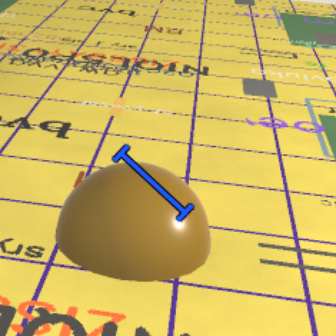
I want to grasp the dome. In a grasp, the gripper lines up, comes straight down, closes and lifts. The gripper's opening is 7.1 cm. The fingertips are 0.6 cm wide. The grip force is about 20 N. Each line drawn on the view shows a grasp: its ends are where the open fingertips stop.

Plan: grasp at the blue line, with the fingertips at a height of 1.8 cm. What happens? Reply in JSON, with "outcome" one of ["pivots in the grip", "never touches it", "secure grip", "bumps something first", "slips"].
{"outcome": "bumps something first"}
